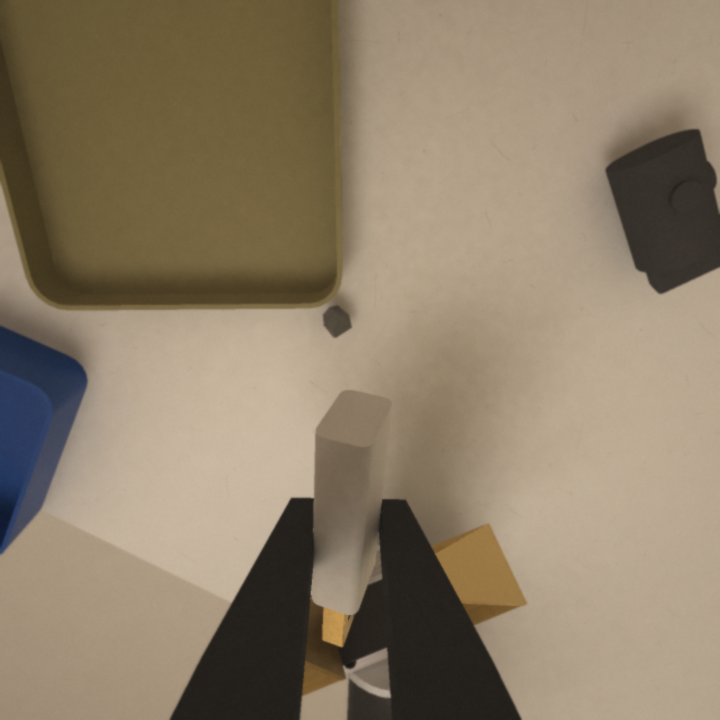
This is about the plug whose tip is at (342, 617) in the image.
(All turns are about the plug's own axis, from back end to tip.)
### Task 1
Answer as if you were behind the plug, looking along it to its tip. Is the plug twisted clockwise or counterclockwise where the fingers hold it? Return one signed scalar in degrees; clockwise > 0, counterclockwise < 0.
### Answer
18.8
